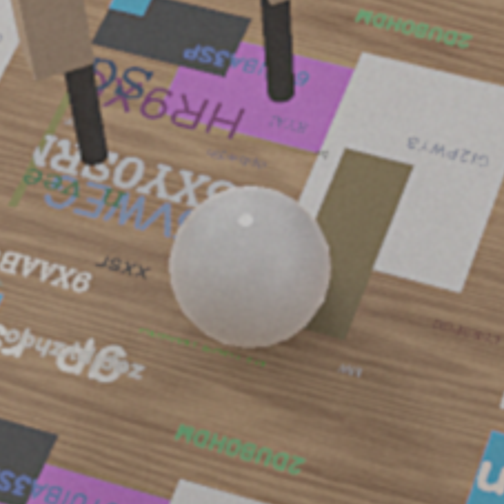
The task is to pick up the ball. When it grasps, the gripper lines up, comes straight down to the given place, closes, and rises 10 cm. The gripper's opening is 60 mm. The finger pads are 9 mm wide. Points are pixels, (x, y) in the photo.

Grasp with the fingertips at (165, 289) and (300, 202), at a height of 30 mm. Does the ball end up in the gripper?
Yes.
